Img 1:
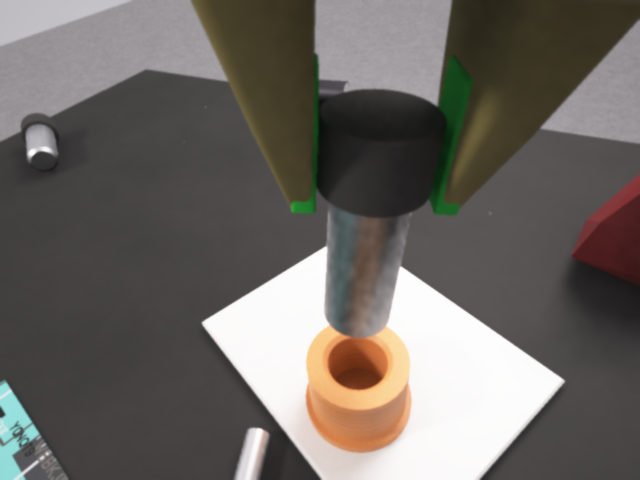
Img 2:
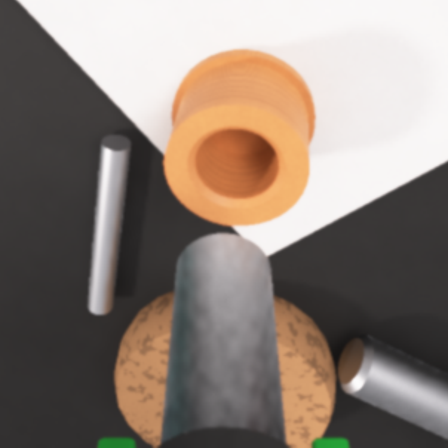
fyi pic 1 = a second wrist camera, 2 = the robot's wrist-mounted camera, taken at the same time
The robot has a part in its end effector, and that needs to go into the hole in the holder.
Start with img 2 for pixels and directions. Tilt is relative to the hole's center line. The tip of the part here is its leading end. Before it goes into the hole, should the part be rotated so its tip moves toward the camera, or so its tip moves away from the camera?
It should be rotated so its tip moves toward the camera.
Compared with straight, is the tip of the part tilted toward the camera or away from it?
The tip is tilted 2° away from the camera.
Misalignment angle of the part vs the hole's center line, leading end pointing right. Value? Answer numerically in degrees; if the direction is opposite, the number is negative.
-5
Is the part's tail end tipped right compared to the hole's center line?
Yes
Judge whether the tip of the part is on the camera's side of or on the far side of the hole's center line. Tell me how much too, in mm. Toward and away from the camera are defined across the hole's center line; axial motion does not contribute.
4 mm to the far side
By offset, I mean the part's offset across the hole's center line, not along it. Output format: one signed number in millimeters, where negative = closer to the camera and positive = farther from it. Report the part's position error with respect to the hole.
4
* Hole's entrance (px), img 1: [357, 359]
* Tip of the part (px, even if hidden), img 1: [356, 315]
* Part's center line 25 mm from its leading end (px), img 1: [364, 248]
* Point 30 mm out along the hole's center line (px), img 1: [356, 299]
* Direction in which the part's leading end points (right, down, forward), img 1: [-0.02, 0.76, 0.65]
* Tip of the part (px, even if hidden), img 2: [223, 263]
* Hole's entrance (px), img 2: [236, 168]
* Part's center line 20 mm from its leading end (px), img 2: [223, 344]
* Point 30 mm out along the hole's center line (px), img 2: [224, 257]
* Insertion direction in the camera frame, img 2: [0.10, -0.46, 0.88]
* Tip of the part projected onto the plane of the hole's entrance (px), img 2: [234, 181]
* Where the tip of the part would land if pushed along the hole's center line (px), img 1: [357, 369]
